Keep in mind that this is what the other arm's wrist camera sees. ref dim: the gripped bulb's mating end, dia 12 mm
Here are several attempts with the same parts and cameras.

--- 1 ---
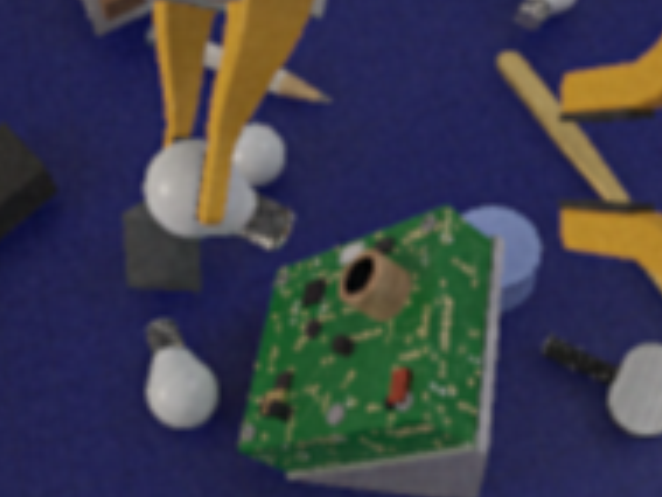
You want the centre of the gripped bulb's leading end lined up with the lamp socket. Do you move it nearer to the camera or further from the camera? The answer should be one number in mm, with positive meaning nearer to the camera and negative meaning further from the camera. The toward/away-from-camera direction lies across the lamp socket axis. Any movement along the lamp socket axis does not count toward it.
-6.5
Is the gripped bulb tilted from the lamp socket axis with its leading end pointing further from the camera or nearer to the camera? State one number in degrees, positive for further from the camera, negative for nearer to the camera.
-3
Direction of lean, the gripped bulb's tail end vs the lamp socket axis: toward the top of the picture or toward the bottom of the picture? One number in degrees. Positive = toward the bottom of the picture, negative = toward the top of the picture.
7
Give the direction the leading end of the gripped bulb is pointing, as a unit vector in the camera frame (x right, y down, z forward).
[0.69, 0.42, 0.59]
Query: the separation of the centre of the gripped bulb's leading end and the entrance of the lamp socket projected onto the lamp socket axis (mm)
32.9

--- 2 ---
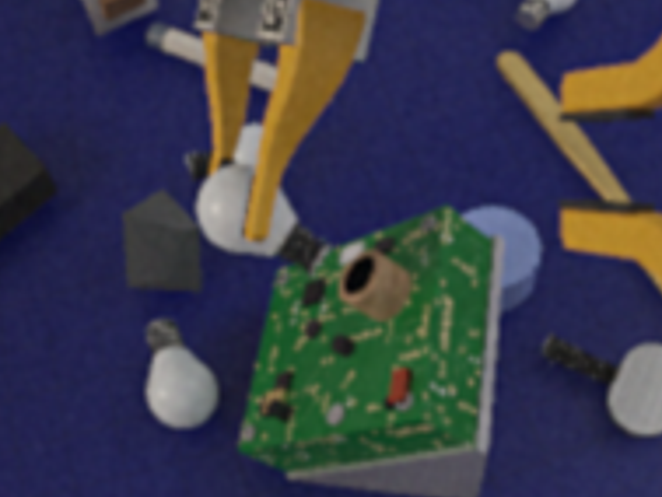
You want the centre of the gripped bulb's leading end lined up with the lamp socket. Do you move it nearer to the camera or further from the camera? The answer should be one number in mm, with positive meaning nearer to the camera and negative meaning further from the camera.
-4.4
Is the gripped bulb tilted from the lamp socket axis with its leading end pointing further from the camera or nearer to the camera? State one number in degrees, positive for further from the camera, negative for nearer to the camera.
-34
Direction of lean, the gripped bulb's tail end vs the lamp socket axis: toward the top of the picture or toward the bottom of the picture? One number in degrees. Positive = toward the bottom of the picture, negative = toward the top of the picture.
-1
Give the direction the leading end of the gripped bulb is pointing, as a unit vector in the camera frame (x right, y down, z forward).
[0.83, 0.55, 0.08]
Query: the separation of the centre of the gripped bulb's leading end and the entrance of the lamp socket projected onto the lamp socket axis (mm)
15.9

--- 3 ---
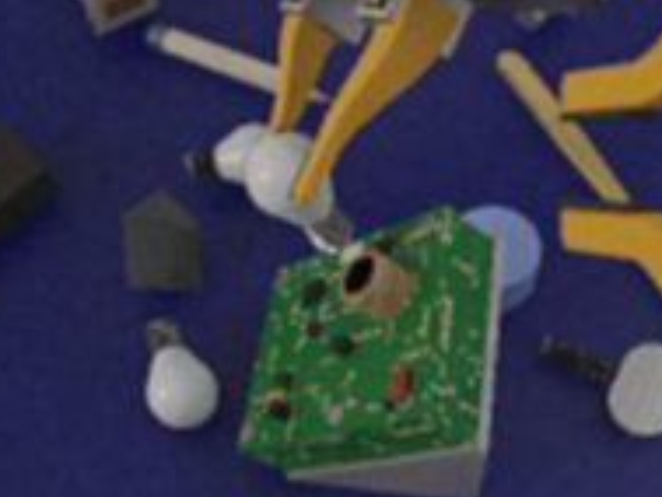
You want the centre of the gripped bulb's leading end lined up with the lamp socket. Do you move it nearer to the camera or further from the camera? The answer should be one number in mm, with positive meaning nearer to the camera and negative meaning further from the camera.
14.1
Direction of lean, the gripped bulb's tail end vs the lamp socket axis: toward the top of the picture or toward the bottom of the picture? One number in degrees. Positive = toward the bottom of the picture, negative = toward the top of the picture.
-16
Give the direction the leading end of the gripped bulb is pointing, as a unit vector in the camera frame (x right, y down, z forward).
[0.44, 0.73, 0.53]
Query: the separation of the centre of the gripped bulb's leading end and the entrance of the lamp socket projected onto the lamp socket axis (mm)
4.0

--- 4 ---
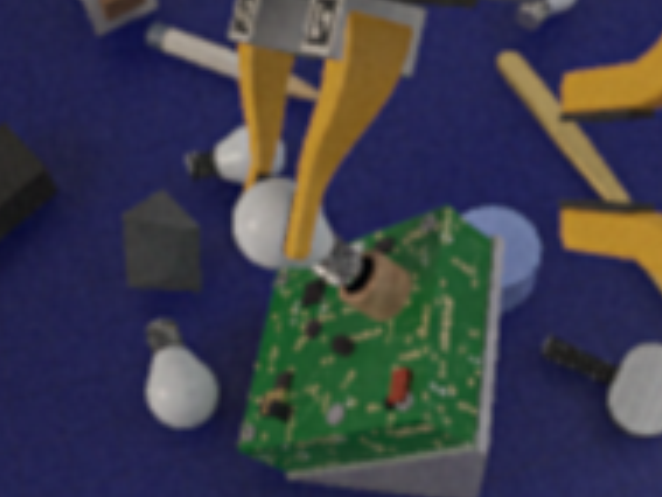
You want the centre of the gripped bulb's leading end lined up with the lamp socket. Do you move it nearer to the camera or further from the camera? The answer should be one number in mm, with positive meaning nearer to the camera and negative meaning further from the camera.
0.0
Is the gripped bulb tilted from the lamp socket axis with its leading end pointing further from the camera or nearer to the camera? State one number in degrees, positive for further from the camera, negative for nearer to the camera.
0
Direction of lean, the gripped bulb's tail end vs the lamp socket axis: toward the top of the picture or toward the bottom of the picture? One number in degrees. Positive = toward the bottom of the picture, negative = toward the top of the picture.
0
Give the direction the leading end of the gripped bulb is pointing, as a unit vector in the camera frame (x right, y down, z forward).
[0.60, 0.52, 0.61]
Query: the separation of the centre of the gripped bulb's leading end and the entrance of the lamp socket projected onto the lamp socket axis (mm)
4.6

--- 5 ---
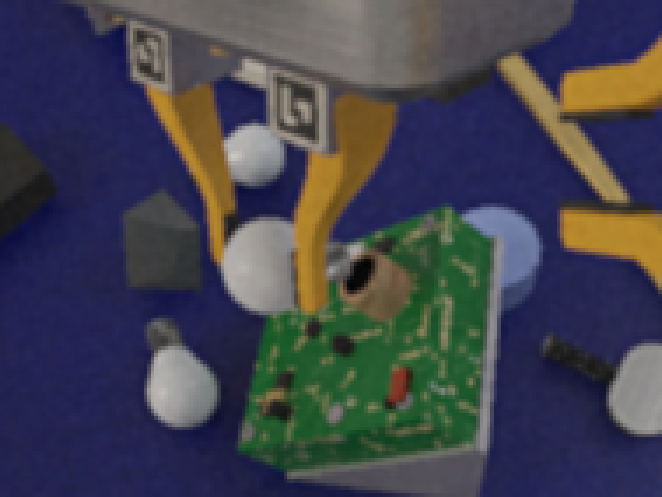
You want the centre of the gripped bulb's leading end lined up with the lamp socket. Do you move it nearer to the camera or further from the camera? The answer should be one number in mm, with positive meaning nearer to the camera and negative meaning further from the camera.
-4.8
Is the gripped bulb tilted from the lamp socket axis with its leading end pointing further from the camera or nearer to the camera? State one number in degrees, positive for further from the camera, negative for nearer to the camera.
25
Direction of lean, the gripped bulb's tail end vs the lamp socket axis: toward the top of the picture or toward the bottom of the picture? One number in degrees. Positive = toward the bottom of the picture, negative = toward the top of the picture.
22
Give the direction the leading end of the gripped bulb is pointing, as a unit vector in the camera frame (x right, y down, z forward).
[0.46, 0.05, 0.89]
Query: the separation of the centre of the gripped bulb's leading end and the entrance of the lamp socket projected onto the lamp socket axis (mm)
12.2

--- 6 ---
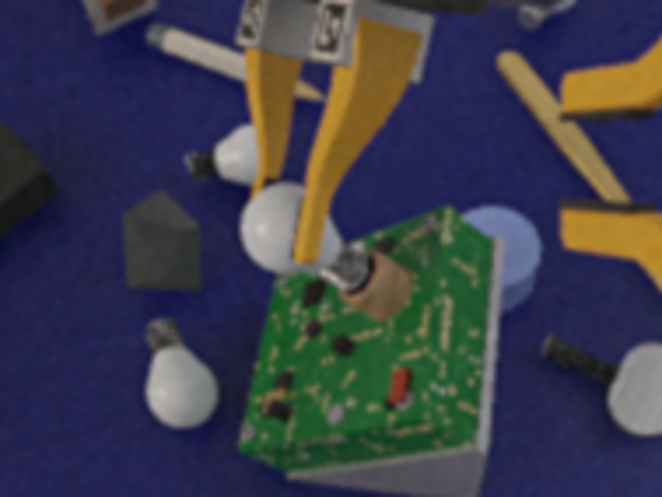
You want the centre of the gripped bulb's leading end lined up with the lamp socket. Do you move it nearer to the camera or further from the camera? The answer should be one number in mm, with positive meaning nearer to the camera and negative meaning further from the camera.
-0.1
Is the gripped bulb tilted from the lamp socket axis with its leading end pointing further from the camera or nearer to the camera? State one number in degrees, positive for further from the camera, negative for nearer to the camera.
0
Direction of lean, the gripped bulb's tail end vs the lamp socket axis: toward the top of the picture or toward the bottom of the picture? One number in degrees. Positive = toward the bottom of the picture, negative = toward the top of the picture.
0
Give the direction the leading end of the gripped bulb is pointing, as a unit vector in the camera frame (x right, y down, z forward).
[0.60, 0.52, 0.61]
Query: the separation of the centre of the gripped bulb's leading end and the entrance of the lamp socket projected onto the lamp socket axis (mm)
1.8

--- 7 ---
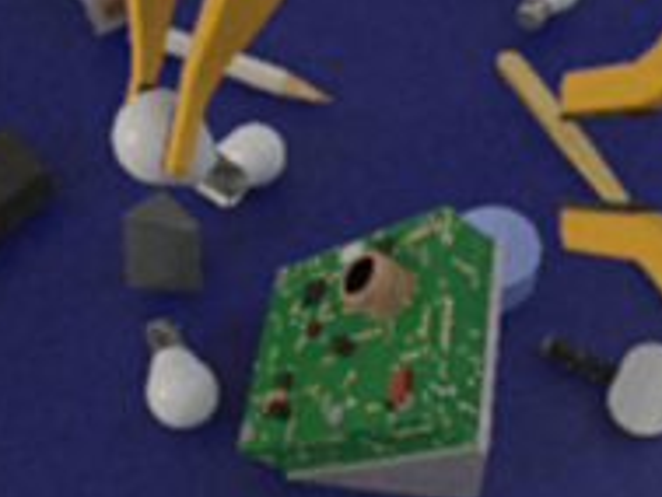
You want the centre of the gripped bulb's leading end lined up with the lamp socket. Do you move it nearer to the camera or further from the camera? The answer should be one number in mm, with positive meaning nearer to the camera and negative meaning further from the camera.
9.7
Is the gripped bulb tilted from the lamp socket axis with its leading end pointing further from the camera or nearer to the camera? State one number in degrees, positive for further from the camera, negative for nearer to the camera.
2
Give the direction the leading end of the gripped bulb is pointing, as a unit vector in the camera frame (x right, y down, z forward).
[0.58, 0.51, 0.63]
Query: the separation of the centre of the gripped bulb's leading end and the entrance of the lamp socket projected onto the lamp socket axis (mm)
42.8

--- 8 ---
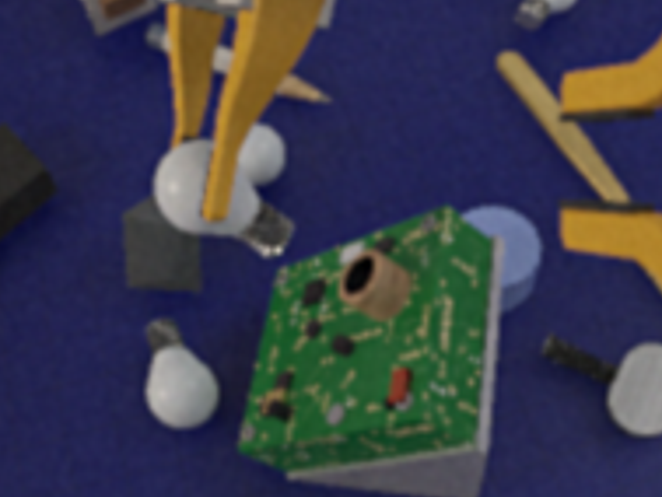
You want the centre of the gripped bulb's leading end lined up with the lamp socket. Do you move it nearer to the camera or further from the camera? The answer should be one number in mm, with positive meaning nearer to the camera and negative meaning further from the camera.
0.3
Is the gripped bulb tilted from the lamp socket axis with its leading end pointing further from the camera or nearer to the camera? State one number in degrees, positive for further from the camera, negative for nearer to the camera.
-7
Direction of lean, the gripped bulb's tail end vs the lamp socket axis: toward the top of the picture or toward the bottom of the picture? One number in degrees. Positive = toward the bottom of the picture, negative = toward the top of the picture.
0
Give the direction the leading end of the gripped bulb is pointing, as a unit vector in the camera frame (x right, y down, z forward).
[0.67, 0.54, 0.51]
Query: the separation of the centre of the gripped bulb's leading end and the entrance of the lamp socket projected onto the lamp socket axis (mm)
27.8
